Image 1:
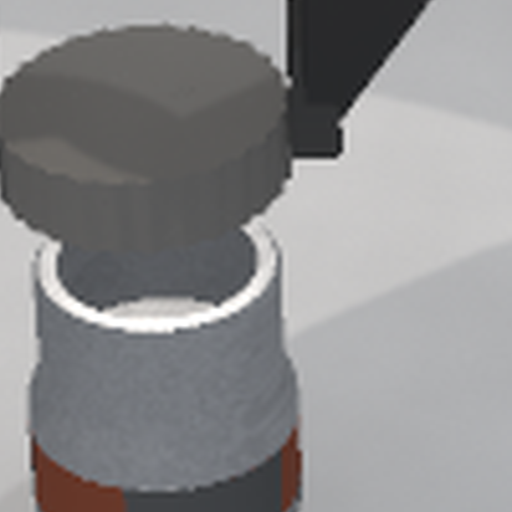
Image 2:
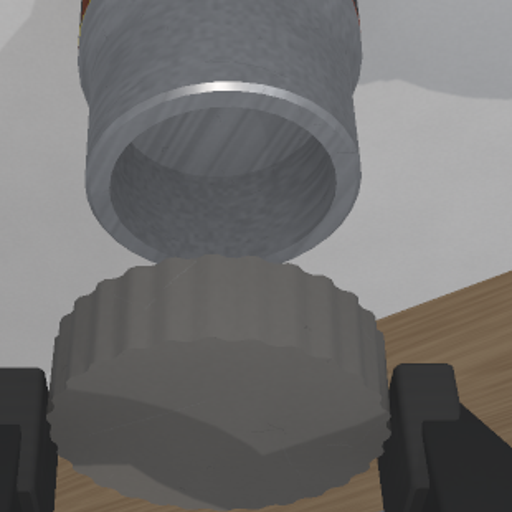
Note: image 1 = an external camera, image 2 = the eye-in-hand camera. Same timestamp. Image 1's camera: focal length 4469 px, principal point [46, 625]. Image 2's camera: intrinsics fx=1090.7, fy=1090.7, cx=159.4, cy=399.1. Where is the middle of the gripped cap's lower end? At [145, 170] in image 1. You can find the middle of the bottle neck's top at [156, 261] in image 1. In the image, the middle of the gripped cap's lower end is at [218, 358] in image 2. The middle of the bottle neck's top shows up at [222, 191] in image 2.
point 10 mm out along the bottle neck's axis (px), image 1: [154, 205]
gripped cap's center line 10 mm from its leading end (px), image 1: [140, 112]
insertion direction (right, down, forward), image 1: [0.06, 0.78, 0.62]
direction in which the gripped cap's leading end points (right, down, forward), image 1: [0.08, 0.78, 0.62]
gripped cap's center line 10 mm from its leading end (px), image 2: [217, 424]
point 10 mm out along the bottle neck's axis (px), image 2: [224, 249]
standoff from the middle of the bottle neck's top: 21.6 mm
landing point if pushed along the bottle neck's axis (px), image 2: [215, 232]
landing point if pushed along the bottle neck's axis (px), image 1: [151, 293]

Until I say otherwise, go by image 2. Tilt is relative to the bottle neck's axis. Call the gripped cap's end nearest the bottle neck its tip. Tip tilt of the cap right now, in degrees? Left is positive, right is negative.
-2°

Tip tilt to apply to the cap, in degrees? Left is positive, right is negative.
+2°

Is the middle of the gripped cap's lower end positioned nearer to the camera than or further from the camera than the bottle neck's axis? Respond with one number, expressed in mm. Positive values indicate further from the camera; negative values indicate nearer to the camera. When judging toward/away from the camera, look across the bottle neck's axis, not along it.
8.3

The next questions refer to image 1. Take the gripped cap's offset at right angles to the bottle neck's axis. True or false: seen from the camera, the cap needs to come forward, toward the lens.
False

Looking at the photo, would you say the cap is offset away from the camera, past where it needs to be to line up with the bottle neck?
No
